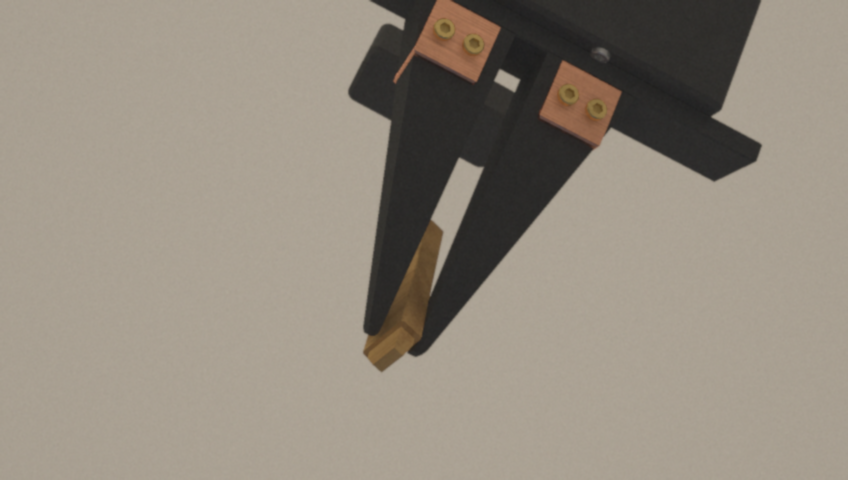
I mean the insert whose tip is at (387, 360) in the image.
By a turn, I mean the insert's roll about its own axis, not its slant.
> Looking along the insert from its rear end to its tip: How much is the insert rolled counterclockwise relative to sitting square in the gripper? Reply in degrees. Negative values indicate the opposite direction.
19

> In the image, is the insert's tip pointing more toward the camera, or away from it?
Toward

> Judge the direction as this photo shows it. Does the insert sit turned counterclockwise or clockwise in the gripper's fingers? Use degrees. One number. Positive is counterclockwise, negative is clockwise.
-19
